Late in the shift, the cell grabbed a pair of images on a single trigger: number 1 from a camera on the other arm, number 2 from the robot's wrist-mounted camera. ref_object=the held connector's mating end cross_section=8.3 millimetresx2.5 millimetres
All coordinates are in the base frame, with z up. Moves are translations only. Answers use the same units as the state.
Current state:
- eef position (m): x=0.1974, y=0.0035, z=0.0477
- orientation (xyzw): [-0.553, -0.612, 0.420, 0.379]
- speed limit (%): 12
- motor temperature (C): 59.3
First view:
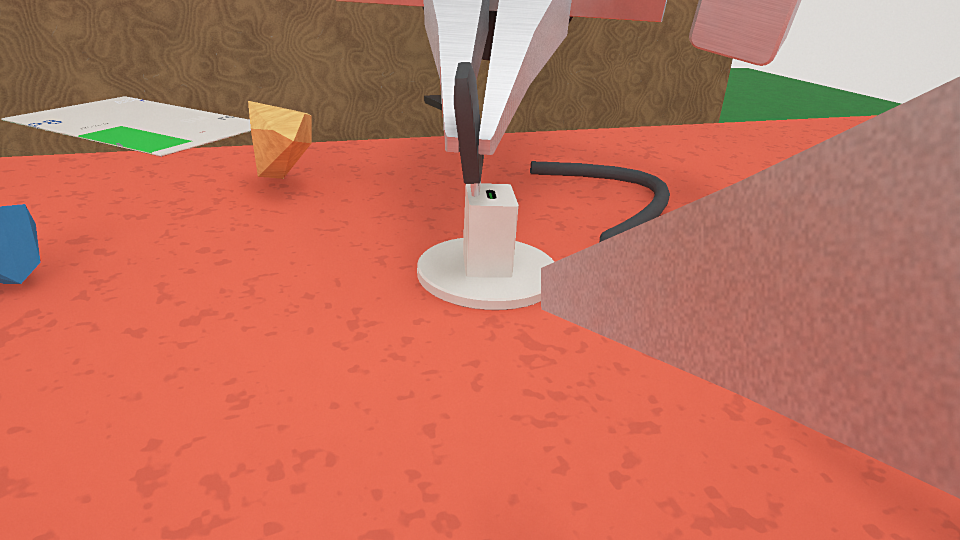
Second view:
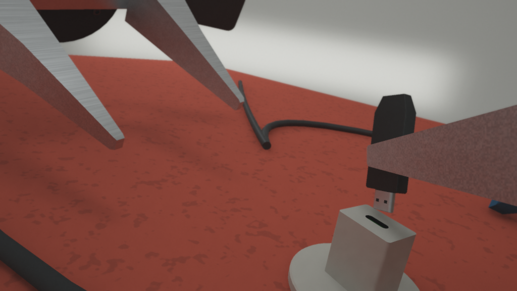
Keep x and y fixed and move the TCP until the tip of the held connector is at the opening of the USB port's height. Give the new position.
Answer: x=0.1974, y=0.0035, z=0.0455
